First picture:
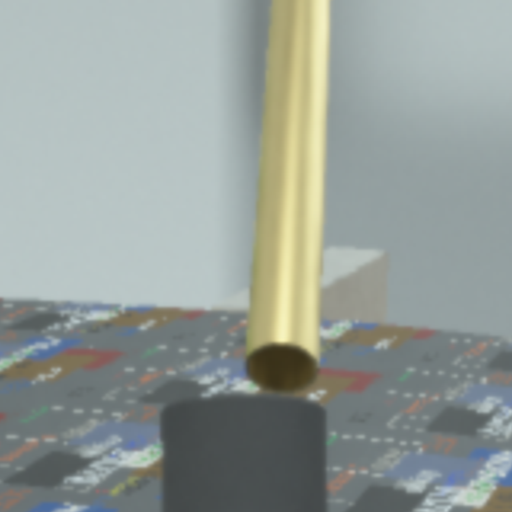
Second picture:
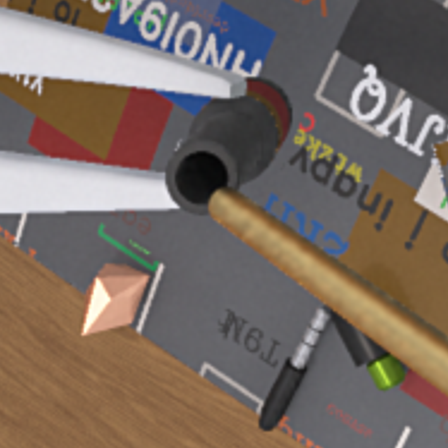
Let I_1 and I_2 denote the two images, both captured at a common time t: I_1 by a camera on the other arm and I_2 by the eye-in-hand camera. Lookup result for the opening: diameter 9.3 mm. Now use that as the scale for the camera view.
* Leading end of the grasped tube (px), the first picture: (281, 368)
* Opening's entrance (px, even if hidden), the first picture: (243, 406)
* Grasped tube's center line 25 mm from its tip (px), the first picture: (291, 178)
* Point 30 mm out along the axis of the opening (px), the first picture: (240, 54)
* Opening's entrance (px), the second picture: (201, 178)
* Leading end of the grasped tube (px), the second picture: (225, 204)
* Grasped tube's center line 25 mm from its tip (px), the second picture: (293, 253)
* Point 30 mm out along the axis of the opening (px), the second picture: (167, 220)
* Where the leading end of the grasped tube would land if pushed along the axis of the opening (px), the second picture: (229, 198)
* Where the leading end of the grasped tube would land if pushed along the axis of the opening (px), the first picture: (282, 417)
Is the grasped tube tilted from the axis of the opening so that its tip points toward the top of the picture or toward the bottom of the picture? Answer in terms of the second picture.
Up
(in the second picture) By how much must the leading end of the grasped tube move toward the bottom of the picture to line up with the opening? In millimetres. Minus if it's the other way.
-4.1
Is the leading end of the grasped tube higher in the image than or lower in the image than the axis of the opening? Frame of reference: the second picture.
Lower
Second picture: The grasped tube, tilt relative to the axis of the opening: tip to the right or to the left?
Left
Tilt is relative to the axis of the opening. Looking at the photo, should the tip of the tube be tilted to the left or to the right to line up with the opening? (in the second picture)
To the right.
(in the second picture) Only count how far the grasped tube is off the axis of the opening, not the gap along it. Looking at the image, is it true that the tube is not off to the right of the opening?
No
